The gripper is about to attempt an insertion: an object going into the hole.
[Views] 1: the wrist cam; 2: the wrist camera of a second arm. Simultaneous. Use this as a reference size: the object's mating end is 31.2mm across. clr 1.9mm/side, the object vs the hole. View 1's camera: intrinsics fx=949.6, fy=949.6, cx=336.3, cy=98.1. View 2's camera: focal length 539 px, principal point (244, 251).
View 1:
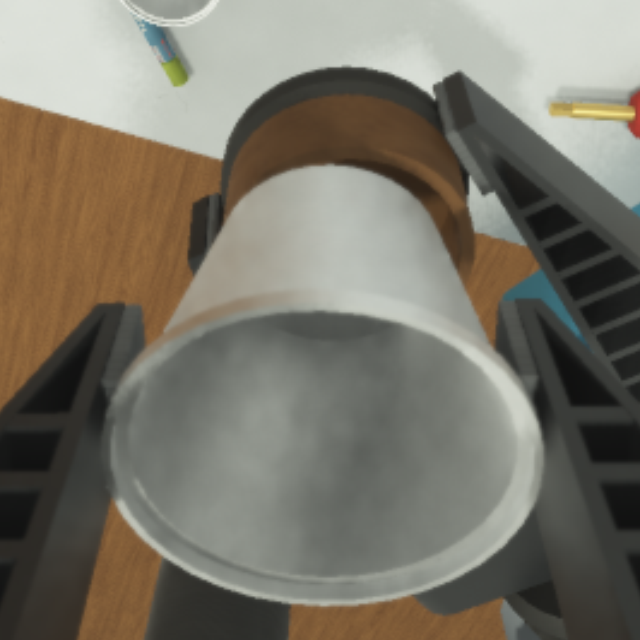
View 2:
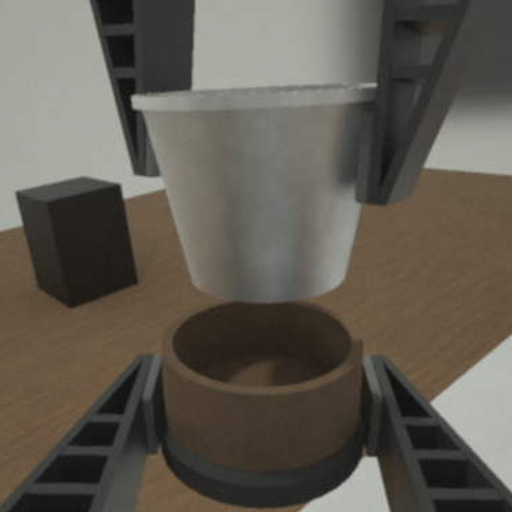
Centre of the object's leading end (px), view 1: (330, 258)
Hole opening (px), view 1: (348, 254)
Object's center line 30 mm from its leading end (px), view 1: (323, 427)
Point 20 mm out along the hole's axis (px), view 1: (352, 347)
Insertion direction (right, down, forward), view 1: [-0.02, -0.49, 0.87]
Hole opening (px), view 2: (261, 336)
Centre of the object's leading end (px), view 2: (268, 272)
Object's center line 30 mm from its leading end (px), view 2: (263, 122)
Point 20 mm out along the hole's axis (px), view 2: (261, 240)
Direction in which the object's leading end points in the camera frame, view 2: [0.05, 0.95, 0.31]
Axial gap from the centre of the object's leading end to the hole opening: 10 mm
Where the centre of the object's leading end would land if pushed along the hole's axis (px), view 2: (268, 318)
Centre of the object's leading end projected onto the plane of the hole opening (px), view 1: (329, 213)
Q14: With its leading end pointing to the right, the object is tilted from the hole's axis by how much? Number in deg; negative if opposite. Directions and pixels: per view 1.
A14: 2
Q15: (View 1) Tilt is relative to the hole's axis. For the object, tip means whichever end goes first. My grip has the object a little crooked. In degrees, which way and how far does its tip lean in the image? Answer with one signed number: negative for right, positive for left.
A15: -2°
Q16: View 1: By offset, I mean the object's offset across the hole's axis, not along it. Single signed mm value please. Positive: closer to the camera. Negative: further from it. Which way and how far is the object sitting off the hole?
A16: 8
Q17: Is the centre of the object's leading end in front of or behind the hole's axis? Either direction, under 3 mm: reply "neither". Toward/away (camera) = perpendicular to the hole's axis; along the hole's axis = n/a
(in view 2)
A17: Behind
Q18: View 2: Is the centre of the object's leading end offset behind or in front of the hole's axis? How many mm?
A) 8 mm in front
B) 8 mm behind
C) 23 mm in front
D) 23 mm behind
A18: B
